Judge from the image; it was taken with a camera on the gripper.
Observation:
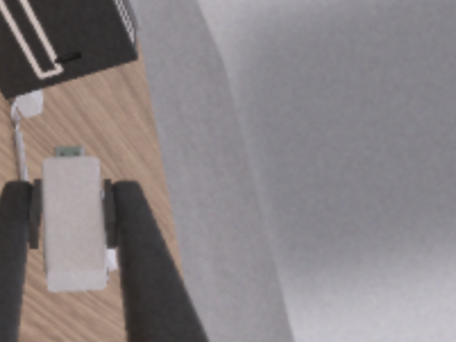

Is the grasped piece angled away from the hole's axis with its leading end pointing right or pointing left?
Left
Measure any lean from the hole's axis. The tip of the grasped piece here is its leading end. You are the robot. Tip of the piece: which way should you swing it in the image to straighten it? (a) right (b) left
a
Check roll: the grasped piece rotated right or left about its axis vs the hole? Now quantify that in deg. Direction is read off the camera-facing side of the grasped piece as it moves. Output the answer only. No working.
Right, 21.6°
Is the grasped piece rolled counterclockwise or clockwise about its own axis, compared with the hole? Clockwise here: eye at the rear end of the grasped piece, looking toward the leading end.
Clockwise
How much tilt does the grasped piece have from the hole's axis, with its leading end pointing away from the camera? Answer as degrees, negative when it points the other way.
1.0
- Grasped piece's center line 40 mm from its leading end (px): (76, 271)
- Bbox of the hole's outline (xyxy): [54, 51, 82, 64]
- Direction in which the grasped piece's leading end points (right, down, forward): [-0.05, -0.71, 0.70]
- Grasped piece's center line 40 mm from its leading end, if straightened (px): (68, 273)
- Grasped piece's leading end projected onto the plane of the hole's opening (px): (68, 59)
